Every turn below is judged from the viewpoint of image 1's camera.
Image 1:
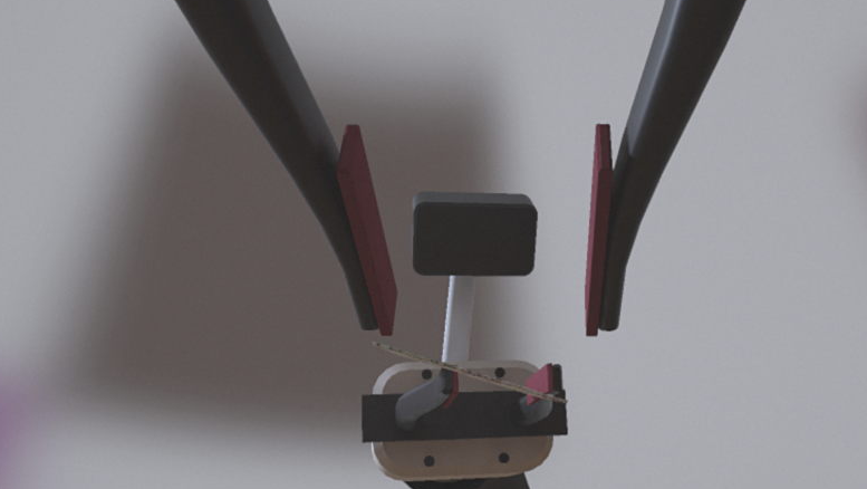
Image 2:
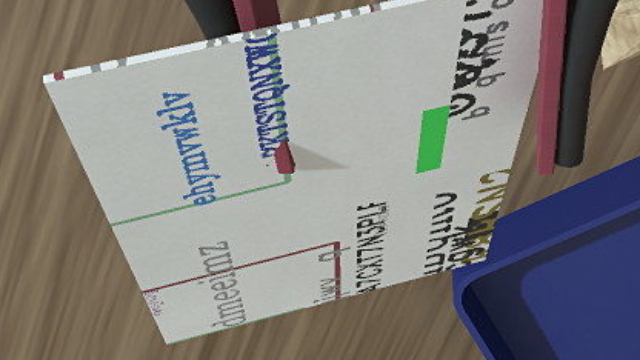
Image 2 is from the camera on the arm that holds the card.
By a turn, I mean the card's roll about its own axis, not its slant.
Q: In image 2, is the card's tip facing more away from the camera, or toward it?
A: away

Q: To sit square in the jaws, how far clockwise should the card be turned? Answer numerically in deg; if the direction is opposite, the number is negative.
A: -18.2
